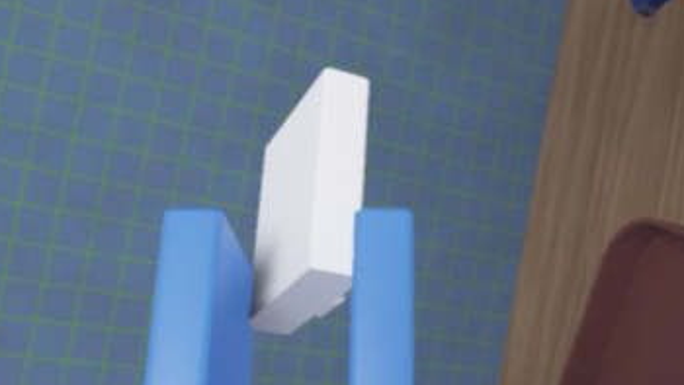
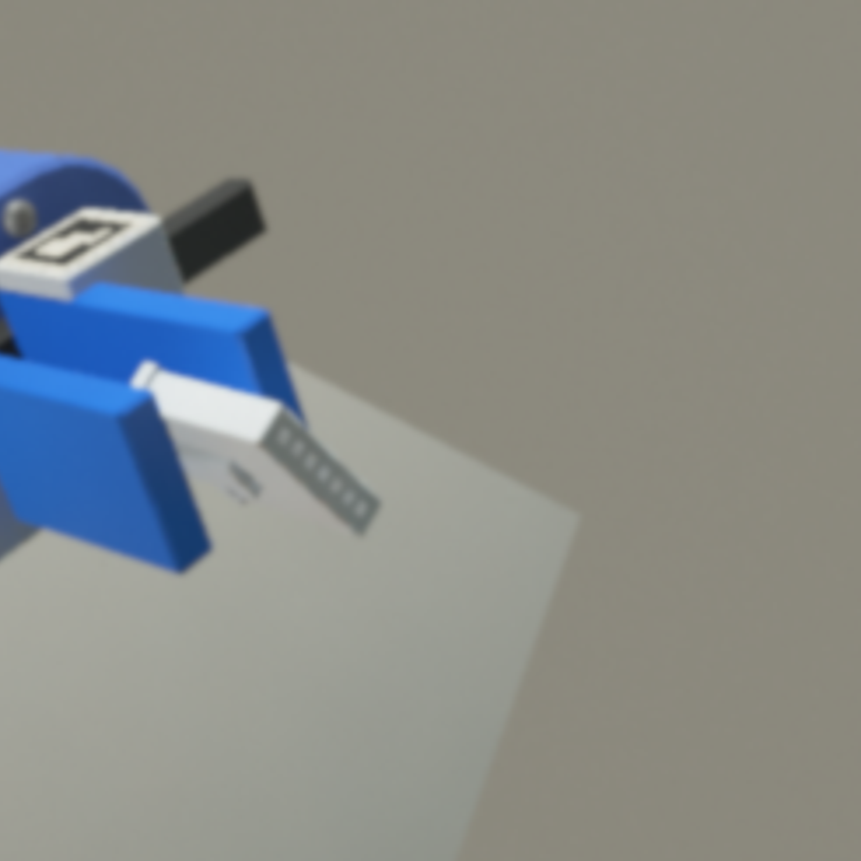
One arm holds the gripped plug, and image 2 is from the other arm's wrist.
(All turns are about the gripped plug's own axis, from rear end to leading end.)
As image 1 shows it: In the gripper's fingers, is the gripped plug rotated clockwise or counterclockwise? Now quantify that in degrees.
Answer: clockwise, 26°
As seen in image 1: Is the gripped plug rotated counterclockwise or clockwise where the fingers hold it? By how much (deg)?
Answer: clockwise, 26°
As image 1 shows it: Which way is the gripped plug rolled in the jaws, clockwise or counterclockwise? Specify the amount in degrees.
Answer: clockwise, 26°
